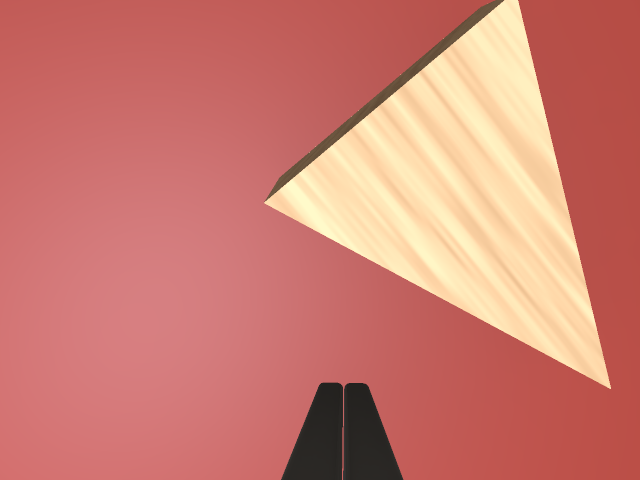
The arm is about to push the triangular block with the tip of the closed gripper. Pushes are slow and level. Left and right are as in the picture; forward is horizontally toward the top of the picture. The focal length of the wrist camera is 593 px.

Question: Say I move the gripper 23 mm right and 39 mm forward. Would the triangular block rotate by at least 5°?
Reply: Yes.
